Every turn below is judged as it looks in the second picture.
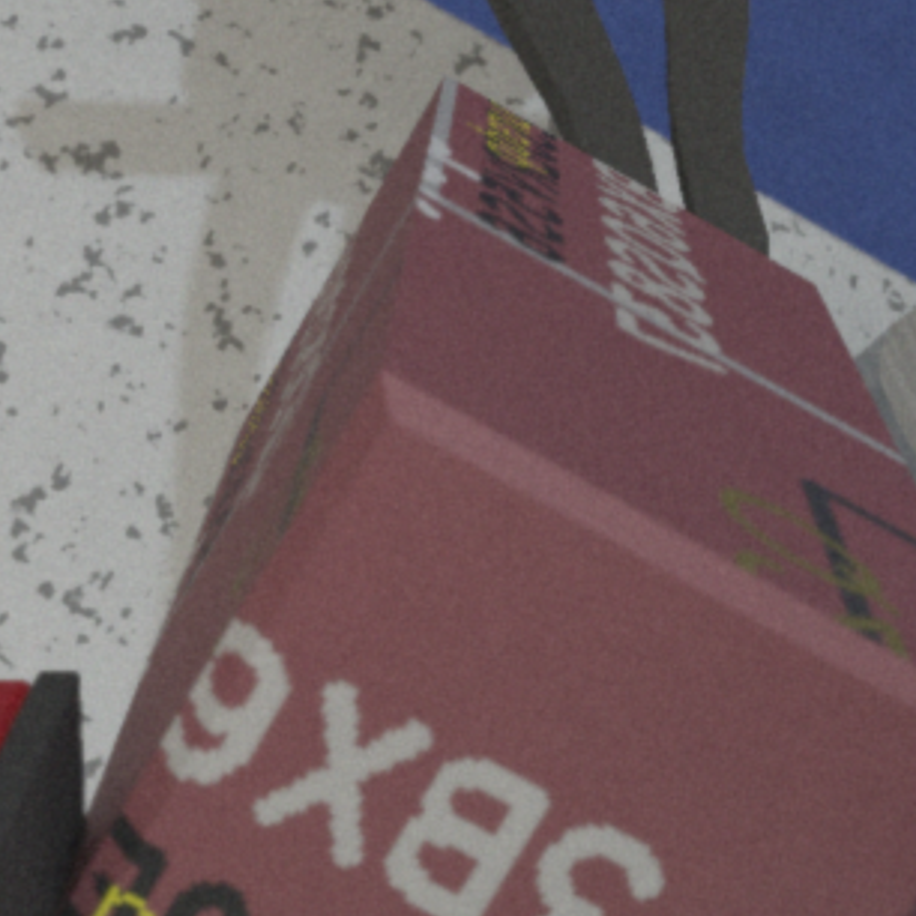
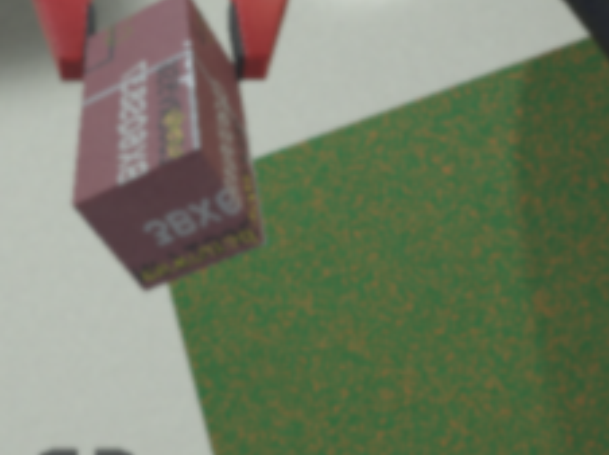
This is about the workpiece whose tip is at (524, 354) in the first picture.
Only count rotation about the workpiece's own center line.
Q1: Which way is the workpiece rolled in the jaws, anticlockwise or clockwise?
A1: Anticlockwise
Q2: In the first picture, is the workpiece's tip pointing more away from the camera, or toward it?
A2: Away
